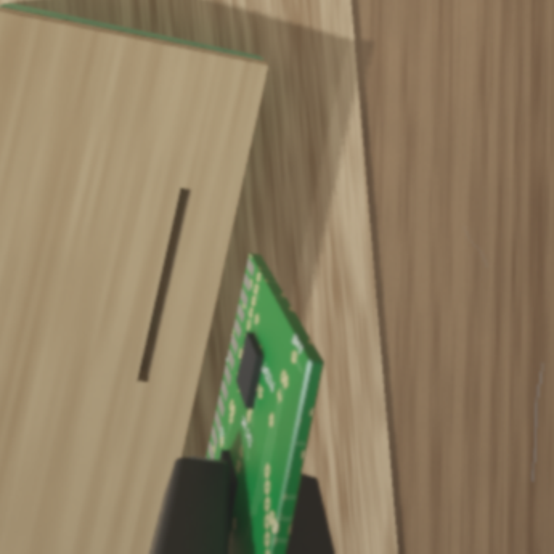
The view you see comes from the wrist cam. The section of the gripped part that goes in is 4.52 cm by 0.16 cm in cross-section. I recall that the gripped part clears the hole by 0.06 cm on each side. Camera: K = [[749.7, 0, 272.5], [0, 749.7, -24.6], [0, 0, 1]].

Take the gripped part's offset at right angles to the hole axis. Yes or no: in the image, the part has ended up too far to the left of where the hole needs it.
No

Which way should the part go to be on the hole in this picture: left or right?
left

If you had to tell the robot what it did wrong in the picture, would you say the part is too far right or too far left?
I'd say it's too far right.

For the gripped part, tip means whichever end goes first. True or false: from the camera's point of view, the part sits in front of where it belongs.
True

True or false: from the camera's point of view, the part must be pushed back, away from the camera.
True

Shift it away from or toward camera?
Away

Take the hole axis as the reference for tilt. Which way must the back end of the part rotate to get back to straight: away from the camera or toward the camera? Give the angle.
Away from the camera, 2°
